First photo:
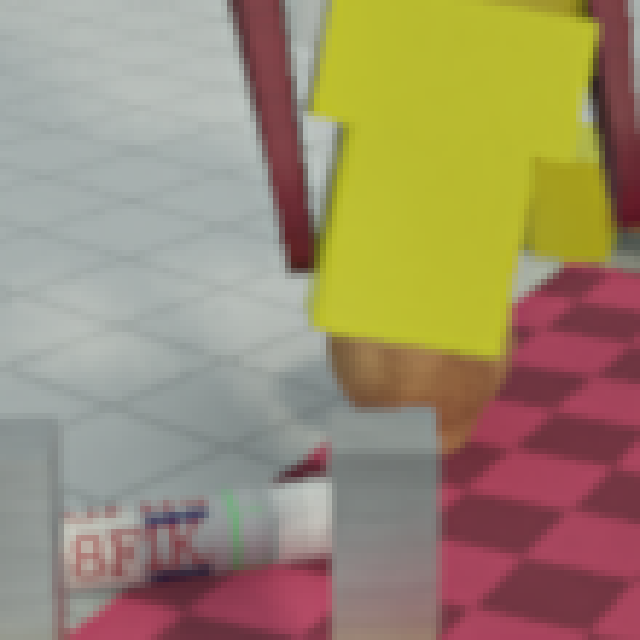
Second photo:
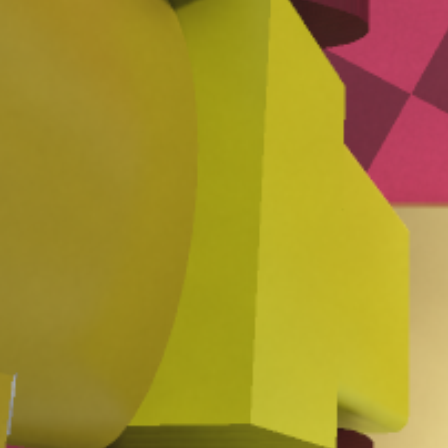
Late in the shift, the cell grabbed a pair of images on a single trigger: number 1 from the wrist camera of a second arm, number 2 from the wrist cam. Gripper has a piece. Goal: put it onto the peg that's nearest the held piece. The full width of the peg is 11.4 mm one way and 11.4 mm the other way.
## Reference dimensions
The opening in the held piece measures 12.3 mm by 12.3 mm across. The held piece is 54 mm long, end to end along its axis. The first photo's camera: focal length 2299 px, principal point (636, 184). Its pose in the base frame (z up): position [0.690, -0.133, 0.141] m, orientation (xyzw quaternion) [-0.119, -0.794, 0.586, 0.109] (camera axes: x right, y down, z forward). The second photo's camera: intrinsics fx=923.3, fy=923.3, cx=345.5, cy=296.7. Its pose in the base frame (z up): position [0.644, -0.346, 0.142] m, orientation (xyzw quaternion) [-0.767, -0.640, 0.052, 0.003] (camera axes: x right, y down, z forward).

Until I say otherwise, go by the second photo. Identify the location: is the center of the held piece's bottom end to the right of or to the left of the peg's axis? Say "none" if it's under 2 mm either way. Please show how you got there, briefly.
Leading end at (307, 329), peg at (319, 348)
Gap along the axis ≈ 11.0 mm
Pushed straight on, it lands at (320, 332)
Its miss has a component of 0.3 px right
Scale that way ≈ 9.32 px/mm
Offset = 0.3 / 9.32 = 0.0 mm
Final answer: none
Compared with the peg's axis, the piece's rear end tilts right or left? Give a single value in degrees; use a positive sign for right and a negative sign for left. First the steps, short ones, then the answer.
Leading end at (307, 329)
30 mm back along its center line: (152, 229)
If it were straight, that would be at (251, 311)
The difference has a component of 104.9 px left
At about 15.43 px/mm, that's 104.9 / 15.43 = 6.8 mm
Its rear end leans asin(6.8 / 30) = 13° that way, so its leading end points right
Final answer: -13
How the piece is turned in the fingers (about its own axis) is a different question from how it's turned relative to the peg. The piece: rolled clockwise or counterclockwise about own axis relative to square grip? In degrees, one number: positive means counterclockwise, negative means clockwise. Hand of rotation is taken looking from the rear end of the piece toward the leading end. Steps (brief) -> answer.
Across its leading end, its midline runs from (304, 434) to (311, 229)
Square in the fingers, that would run from (297, 434) to (317, 229)
So it's rolled about 4° counterclockwise
Final answer: 4
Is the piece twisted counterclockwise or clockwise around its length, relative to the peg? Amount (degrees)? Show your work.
Across its leading end, its midline runs from (304, 434) to (311, 229)
Matched to the peg, that would run from (301, 434) to (313, 229)
So it's rolled about 1° counterclockwise
Final answer: 1° counterclockwise
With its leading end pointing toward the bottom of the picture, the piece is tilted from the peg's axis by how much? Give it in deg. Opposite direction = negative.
10
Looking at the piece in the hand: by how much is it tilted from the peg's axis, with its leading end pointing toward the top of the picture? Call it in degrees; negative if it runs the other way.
-10
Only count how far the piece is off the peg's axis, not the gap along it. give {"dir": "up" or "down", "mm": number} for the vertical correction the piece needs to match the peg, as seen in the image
{"dir": "down", "mm": 1.6}
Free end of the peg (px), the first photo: (383, 429)
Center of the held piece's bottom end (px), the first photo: (399, 332)
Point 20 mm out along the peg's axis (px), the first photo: (383, 252)
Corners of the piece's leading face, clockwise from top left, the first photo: (301, 306), (480, 334), (503, 360), (309, 330)
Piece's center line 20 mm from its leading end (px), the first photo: (432, 146)
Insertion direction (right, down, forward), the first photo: [-0.03, 0.96, 0.29]
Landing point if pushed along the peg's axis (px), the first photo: (398, 429)
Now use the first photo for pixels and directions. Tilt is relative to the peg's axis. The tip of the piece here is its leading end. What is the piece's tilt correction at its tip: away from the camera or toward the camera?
The tip needs 14° away from the camera.
